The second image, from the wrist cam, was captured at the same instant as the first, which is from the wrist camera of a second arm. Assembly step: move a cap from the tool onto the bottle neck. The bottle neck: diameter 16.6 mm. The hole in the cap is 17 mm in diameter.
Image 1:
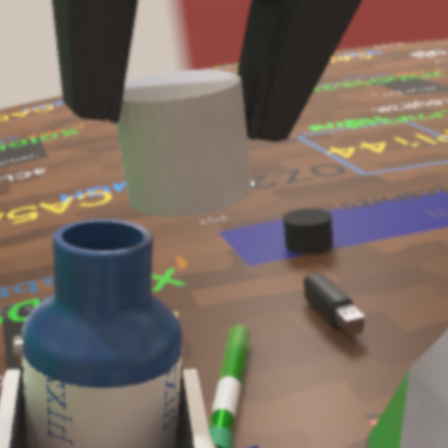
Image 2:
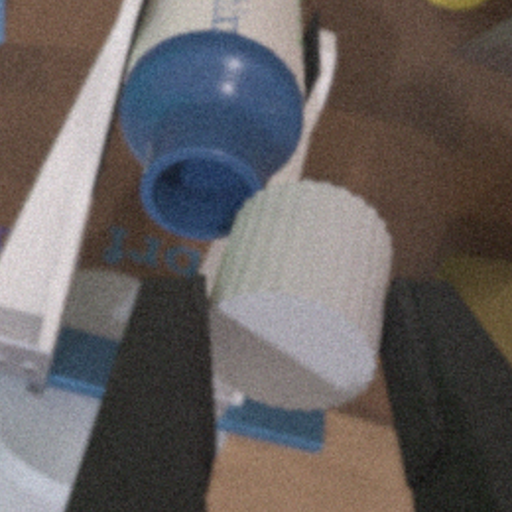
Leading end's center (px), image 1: x=190, y=193
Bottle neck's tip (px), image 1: x=102, y=235
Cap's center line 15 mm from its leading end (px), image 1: x=178, y=106
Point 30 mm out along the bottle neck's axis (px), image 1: x=103, y=53
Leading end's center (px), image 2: x=312, y=244
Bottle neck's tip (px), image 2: x=201, y=197
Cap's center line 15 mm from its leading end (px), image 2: x=290, y=331
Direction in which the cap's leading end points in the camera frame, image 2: [0.32, -0.71, 0.62]
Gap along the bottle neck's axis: 0.64 cm
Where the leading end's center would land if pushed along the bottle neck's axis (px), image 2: x=311, y=210
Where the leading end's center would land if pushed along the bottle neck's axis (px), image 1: x=188, y=229

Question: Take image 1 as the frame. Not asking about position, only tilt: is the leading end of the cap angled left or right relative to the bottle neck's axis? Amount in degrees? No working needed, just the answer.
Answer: Right, 10°

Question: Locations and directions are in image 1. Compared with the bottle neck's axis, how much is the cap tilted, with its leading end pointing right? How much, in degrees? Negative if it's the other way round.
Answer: 10

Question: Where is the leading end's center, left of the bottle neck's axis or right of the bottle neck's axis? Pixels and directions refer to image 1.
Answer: Right

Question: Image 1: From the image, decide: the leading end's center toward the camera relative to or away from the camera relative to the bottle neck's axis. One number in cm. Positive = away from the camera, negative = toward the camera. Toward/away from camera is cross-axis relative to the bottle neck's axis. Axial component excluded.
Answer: 0.43

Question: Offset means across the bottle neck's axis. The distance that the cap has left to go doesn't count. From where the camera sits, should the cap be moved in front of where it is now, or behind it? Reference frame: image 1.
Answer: in front

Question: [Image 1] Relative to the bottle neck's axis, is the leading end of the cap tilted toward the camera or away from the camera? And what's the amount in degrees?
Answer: Away, 2°

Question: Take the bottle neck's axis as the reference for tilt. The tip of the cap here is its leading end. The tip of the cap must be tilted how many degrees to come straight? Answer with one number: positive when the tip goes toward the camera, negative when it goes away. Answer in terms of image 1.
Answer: +2°
